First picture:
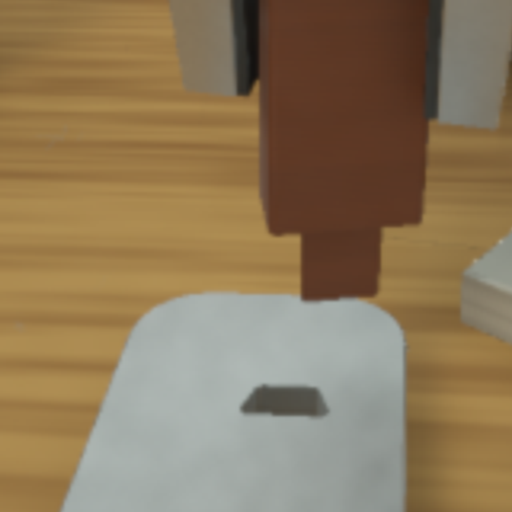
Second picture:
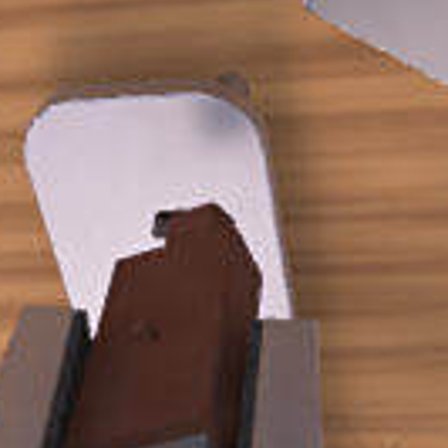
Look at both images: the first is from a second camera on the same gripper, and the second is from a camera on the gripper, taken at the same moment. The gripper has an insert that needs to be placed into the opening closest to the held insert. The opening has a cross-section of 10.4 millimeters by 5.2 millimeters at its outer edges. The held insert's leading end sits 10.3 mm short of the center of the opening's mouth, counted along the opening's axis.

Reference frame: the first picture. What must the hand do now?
Swing the insert's back end 3 deg to the left, pivoting on its tip. Twist it 15 deg clockwise, as seen from its back end. Shift the insert 6.5 mm to the left and 7.0 mm nearer to the camera. Then guide it straight in.
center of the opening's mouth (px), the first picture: (285, 400)
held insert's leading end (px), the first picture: (337, 289)
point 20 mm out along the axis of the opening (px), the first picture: (278, 254)
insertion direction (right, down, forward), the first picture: [0.03, 0.92, 0.39]
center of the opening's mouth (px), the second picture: (182, 223)
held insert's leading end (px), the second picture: (199, 218)
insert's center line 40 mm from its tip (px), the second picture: (156, 435)
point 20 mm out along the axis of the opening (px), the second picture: (156, 309)
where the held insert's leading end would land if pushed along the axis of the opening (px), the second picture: (211, 177)
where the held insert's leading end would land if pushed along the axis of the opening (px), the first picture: (338, 359)
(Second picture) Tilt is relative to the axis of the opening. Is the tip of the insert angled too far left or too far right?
Too far left
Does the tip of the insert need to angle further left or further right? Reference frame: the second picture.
Further right
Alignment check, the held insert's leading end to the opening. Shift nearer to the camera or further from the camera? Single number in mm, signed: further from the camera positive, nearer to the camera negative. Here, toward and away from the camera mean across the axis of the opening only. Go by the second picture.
9.3
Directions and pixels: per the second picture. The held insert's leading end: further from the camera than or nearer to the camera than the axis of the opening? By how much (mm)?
nearer, 9.3 mm
